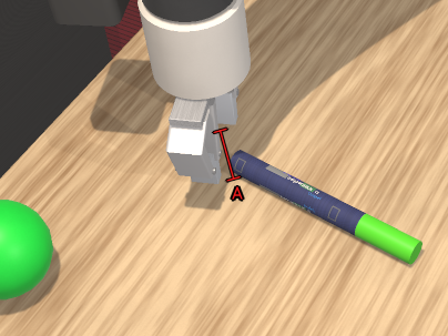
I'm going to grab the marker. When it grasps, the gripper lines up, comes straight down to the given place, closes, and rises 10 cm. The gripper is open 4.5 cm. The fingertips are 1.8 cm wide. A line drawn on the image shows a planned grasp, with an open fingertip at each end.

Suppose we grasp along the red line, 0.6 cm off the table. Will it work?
No
